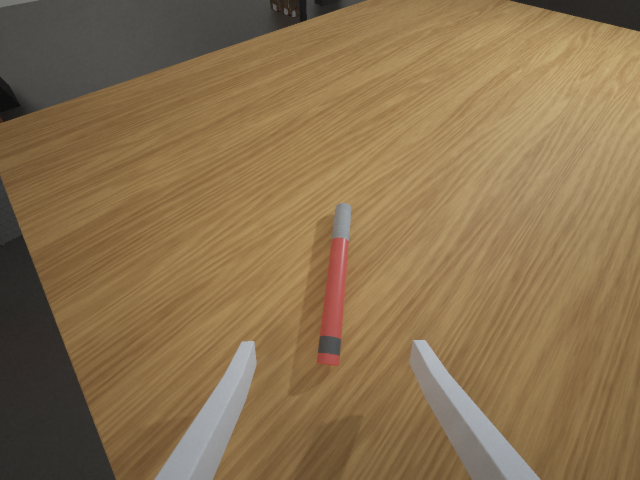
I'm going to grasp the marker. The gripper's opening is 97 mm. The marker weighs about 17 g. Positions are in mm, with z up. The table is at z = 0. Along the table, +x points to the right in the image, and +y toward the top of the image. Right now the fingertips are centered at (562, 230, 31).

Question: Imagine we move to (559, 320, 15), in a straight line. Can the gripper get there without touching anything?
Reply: Yes.

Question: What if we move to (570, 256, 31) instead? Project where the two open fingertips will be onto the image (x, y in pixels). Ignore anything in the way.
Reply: (272, 309) and (414, 308)

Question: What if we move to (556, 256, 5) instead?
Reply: (260, 319) and (385, 319)
